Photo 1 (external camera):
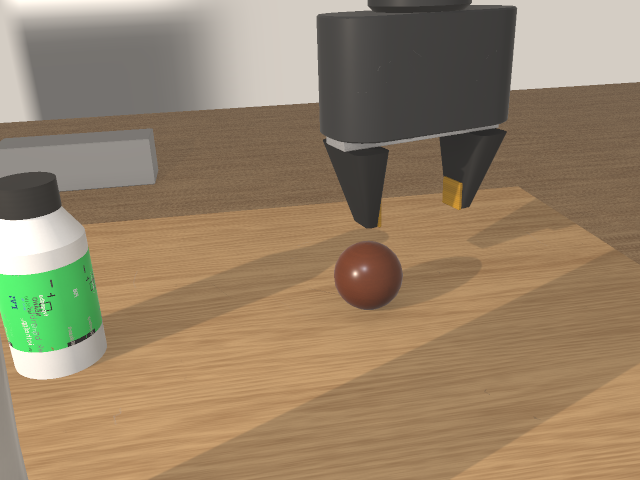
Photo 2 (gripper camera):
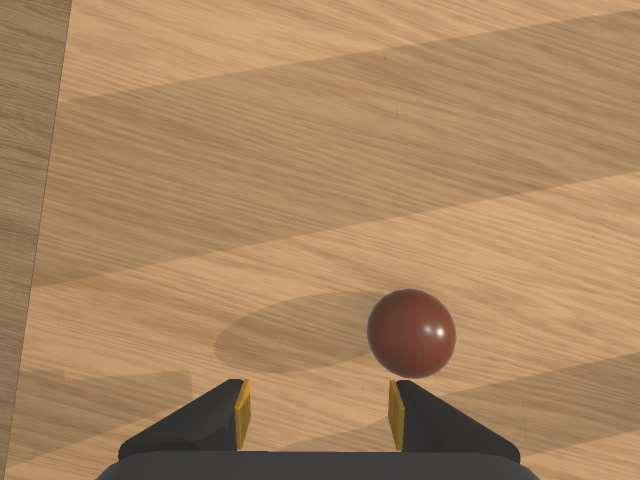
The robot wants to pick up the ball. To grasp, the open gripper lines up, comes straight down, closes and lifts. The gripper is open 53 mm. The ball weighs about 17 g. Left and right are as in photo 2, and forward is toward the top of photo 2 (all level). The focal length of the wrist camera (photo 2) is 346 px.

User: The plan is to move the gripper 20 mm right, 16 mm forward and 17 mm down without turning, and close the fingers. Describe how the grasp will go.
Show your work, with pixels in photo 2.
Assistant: Open fingertips: [303, 337] and [428, 338]
Their height above the table: 25 mm
Way in: a finger hits the ball at [439, 352].
Answer: A finger hits the ball on the way in.

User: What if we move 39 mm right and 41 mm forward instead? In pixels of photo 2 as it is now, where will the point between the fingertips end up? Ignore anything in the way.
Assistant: [428, 297]
